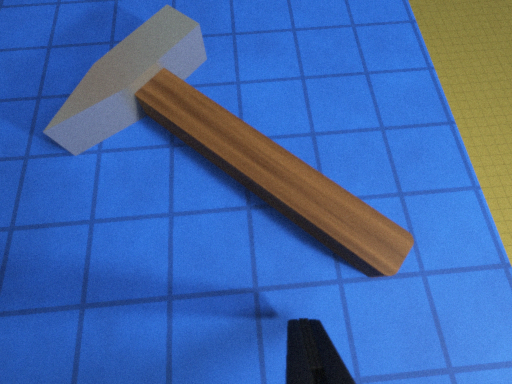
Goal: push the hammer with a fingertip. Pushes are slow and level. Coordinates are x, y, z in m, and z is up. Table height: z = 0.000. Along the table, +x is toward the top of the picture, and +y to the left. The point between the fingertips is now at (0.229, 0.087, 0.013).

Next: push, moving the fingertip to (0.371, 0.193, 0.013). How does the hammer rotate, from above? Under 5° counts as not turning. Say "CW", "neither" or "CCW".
neither
